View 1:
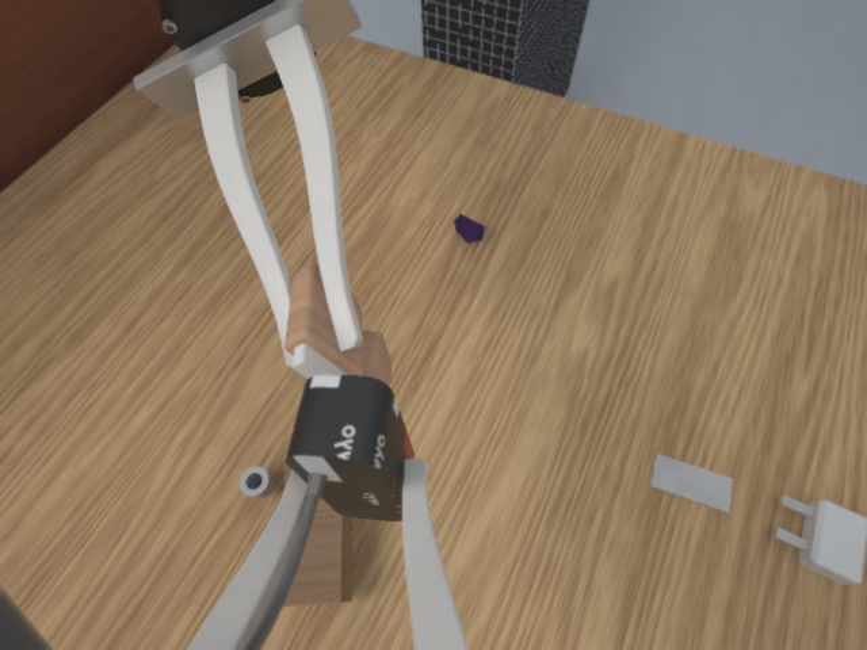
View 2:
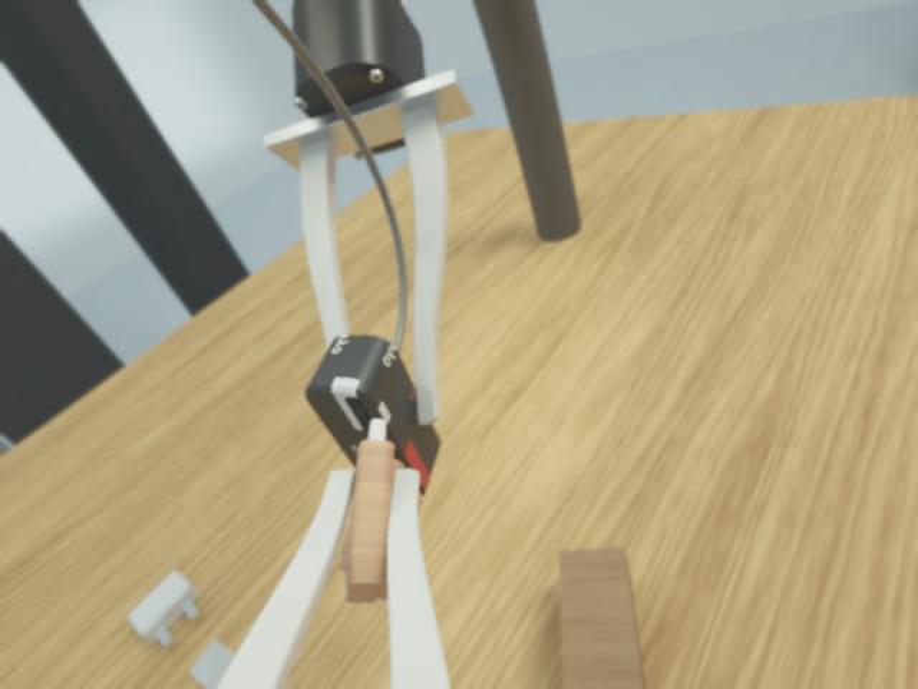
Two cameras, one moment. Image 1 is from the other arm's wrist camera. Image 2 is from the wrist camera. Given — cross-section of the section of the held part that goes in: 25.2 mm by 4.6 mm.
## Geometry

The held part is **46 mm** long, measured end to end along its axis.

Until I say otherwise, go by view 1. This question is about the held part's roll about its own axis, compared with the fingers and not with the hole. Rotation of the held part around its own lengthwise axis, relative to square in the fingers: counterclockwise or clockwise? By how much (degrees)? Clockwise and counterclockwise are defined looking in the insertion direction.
11 deg clockwise
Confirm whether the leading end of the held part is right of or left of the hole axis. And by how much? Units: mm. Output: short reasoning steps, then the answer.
Tip at [324, 384], hole at [335, 397]
Gap along the axis ≈ 4.7 mm
Pushed straight in, it lands at [321, 398]
Its miss has a component of 13.6 px left
Scale that way ≈ 3.31 px/mm
Offset = 13.6 / 3.31 = 4.1 mm
Answer: 4.1 mm left
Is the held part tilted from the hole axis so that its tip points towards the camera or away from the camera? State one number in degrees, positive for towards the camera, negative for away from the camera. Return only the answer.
14
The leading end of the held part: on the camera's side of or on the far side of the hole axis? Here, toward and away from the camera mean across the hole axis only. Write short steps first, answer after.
View 1: tip at [324, 384], hole at [335, 397]
View 2: tip at [375, 437], hole at [366, 422]
Let g be the gap along the axis, d the offset away from view 1's camera, and s the offset to the right in view 1
s ≈ -4.1 mm
In view 1 it looks 3.3 mm out along the axis: 0.92 g - 0.39 d - 0.01 s = 3.3
In view 2 it looks 4.6 mm across the axis (right is positive): 0.82 d - 0.57 s = 4.6
Solving: g = 4.7 mm, d = 2.8 mm
Answer: Far side
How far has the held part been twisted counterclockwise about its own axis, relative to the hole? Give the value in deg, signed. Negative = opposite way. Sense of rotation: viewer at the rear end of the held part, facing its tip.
-28
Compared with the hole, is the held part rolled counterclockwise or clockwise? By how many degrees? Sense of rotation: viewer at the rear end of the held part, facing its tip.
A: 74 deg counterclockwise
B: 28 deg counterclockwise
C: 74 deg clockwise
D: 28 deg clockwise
D
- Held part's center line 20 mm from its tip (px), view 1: [327, 337]
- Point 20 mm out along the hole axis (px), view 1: [348, 341]
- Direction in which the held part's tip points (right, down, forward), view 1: [0.11, 0.71, -0.70]
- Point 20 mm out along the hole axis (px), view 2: [342, 475]
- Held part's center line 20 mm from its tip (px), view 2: [370, 498]
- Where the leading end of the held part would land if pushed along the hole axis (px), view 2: [380, 425]
